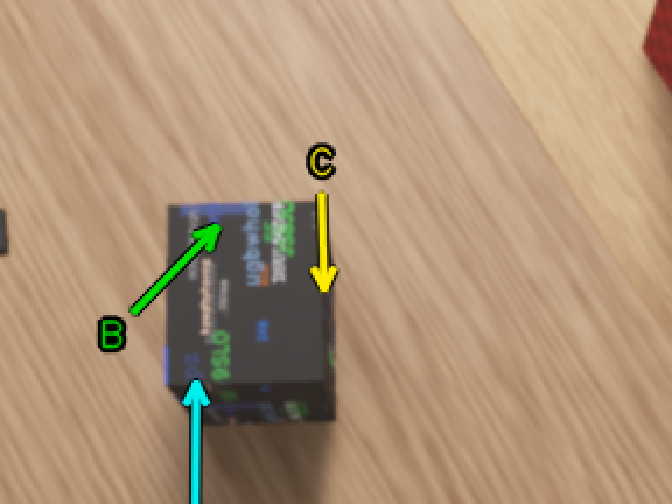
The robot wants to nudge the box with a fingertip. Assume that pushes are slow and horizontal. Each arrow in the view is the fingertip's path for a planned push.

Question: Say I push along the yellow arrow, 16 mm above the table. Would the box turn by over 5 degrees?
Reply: Yes.
